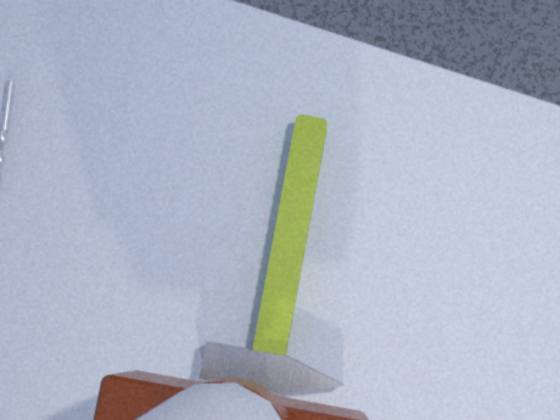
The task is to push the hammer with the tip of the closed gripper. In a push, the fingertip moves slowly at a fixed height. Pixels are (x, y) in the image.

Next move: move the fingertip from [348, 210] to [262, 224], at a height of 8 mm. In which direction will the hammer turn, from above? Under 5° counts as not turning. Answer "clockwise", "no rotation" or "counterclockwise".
counterclockwise

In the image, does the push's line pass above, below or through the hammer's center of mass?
Above it

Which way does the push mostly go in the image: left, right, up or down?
left
